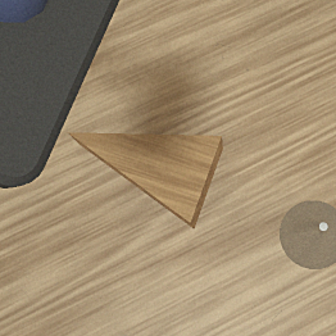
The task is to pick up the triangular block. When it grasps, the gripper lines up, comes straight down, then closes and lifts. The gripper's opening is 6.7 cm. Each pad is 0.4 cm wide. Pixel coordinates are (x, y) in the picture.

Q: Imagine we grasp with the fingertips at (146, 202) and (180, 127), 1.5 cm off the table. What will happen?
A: It's held firmly, and lifts cleanly.
